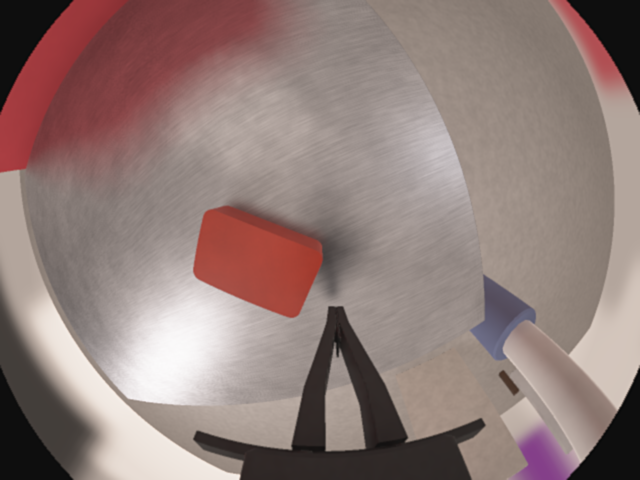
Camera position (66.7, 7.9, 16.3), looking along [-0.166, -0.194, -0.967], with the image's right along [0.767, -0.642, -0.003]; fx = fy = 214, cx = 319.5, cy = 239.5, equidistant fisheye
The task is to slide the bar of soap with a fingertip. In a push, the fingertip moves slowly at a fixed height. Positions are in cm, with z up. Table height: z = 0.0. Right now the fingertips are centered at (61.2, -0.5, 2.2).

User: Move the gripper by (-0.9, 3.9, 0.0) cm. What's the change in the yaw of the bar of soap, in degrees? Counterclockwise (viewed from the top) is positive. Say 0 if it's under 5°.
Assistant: 0

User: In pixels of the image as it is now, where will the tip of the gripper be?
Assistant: (293, 289)

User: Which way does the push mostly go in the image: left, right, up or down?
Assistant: left

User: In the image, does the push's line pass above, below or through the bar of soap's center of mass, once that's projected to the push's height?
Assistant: Through it

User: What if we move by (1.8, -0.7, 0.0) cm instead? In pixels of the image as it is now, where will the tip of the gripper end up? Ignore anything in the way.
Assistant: (358, 308)

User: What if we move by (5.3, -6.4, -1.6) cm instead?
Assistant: (418, 314)

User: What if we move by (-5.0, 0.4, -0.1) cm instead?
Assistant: (287, 340)

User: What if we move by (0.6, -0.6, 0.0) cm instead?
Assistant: (345, 316)

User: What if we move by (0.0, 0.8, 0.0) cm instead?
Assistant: (328, 309)
